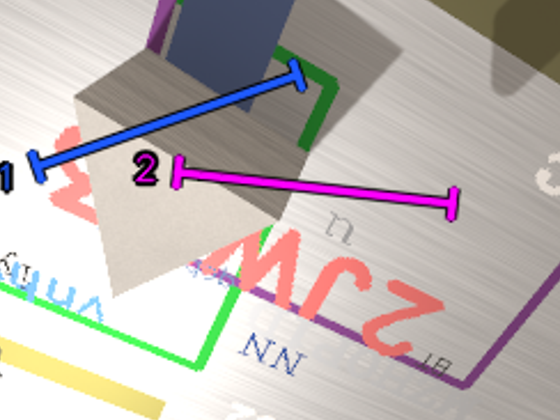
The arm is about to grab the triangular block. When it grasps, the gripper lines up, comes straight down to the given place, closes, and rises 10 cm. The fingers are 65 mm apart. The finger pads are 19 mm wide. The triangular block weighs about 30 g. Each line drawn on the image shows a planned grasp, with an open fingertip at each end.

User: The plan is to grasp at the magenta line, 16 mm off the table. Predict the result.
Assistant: A finger hits the triangular block on the way in.
